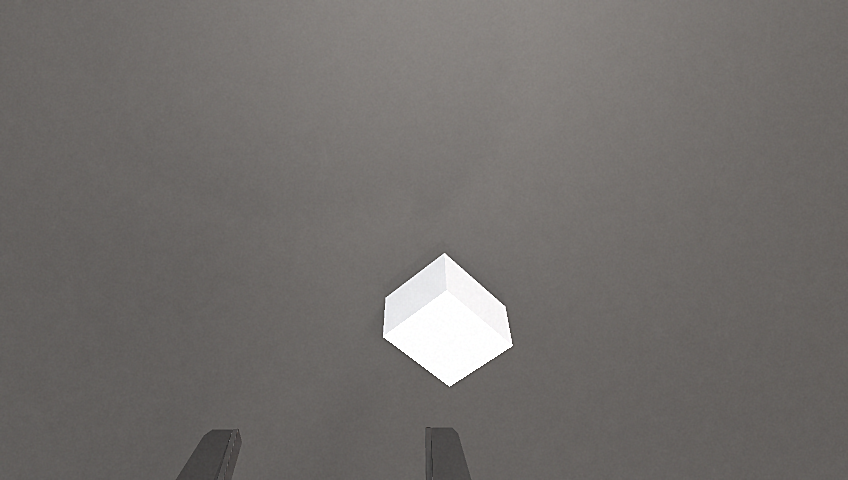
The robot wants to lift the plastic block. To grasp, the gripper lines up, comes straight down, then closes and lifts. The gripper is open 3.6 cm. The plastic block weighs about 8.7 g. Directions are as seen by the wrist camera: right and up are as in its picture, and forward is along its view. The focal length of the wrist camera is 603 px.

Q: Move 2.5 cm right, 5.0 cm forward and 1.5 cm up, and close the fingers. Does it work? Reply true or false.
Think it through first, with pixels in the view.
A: Open fingertips: (384, 321) and (513, 320)
Their height above the table: 0.7 cm
Way in: clear.
The fingers overlap it by 0.9 cm from their tips.
Width at the pads: 3.4 cm
Once gripped, the pads press on it about 10° from head-on.
Weight: about 8.7 g
Center of mass: (447, 320), 0.0 cm horizontally from the middle of where it's gripped
The pads can hold that.
Answer: true

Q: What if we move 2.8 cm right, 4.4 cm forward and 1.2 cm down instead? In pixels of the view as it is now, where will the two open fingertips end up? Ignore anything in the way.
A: (394, 425) and (529, 424)

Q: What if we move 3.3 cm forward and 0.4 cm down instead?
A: (280, 407) and (424, 406)

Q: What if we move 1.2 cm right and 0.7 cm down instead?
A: (304, 473) and (488, 471)

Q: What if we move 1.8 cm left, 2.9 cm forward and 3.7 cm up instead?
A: (202, 242) and (350, 241)

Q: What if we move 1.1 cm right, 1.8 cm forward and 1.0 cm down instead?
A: (313, 451) and (473, 450)

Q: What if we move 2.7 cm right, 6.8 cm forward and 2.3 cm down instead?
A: (394, 436) and (511, 435)

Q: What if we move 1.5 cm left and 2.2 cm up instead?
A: (162, 320) and (346, 318)
